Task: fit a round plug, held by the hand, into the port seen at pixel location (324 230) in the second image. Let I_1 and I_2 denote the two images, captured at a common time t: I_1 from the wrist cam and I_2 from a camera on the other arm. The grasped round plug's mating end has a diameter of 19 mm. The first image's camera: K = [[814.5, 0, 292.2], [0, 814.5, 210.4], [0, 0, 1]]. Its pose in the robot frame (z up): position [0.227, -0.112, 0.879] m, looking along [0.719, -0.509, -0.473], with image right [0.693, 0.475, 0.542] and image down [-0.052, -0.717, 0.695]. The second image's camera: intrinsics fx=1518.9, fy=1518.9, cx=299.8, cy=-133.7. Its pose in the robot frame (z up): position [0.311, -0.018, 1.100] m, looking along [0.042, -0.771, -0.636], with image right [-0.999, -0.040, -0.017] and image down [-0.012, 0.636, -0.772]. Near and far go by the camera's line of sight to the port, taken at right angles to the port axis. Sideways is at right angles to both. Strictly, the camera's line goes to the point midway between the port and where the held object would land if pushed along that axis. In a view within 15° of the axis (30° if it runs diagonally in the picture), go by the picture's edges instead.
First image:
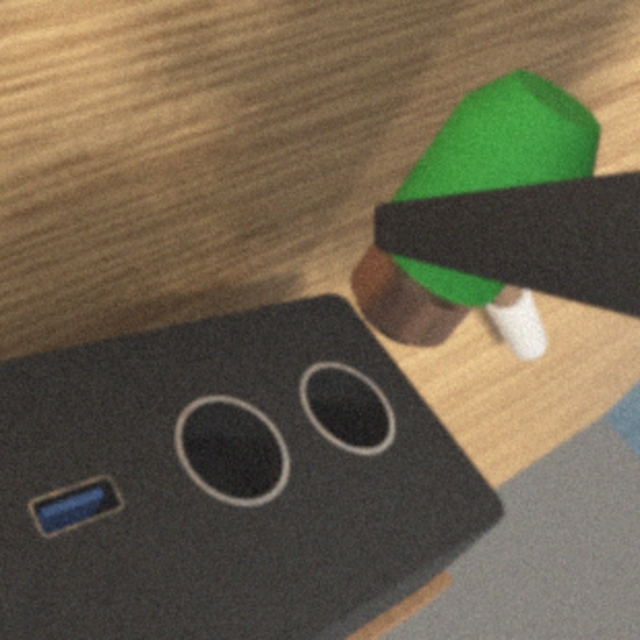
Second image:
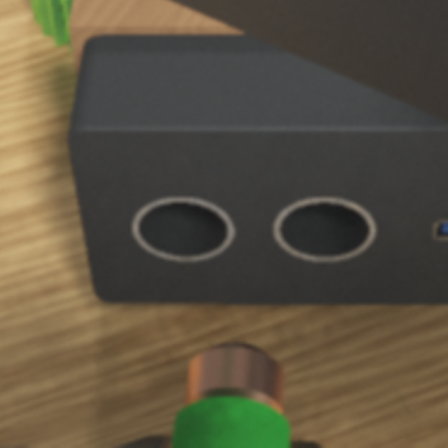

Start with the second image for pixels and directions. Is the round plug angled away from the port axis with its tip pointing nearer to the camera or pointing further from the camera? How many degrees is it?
nearer, 2°
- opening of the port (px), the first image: x=233, y=448
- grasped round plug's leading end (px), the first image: x=391, y=315
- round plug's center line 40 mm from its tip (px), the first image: x=538, y=124
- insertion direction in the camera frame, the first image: [-0.46, 0.72, 0.53]
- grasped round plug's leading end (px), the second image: x=237, y=360
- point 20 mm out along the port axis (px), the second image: x=324, y=311
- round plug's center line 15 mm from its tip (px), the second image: x=231, y=432
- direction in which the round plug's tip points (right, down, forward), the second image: [0.05, -0.66, 0.75]
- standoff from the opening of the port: 31 mm
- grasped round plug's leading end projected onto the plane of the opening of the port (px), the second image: x=244, y=228
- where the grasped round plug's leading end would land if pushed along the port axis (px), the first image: x=302, y=424
